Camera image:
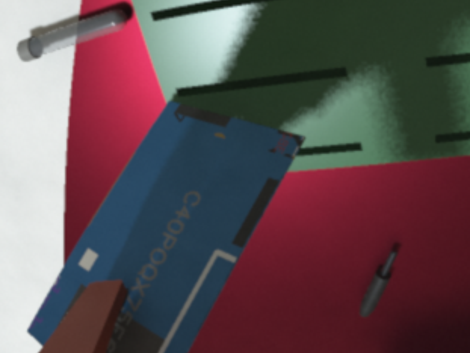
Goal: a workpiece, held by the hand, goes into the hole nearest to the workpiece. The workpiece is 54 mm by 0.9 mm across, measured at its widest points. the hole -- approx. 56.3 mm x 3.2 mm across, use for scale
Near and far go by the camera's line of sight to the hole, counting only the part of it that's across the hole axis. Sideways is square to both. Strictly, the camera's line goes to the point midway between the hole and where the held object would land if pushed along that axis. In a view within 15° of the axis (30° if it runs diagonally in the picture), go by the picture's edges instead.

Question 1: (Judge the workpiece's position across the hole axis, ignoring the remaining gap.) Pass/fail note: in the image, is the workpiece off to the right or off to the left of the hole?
Off to the left

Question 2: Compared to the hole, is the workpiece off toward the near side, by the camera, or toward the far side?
Toward the far side, 6.4 mm.

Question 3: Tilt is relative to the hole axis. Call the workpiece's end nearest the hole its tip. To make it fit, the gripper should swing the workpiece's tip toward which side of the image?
Left

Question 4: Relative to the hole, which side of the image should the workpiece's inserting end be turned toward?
Left

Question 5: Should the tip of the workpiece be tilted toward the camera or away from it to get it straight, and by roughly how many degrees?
Away from the camera, 35°

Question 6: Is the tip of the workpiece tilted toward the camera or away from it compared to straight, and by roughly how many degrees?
Toward the camera, 35°
